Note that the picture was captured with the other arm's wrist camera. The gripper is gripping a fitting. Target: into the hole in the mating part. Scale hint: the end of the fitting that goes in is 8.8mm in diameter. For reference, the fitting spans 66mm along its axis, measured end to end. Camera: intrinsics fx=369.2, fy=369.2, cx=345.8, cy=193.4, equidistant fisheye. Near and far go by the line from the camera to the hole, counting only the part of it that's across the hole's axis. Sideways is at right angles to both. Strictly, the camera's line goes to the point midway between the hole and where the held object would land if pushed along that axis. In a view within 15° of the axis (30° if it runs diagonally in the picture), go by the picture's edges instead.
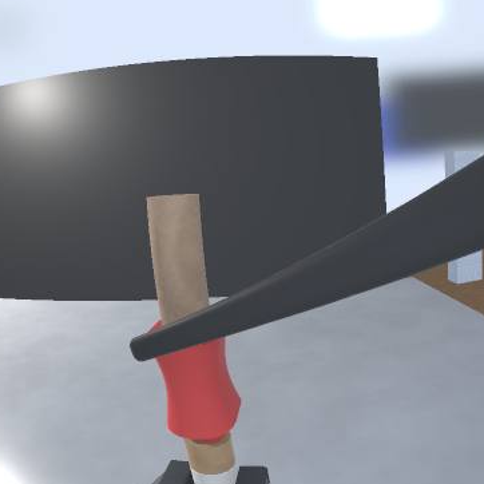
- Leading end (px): [211, 434]
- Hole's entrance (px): [207, 435]
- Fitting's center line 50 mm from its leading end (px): [178, 263]
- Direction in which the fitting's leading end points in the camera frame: [0.04, 1.00, 0.05]
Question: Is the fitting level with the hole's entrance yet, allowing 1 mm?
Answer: Yes
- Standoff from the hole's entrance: 1 mm
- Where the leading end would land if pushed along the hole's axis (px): [211, 436]
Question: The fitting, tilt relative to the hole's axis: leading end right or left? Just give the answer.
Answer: Right
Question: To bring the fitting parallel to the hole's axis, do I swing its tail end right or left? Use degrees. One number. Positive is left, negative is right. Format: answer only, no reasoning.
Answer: -3.4
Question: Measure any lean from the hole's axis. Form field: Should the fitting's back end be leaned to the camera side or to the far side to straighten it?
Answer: The back end should be leaned 7.6° to the far side.
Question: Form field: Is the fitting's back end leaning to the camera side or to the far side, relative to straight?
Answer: The back end leans 7.6° to the camera side.
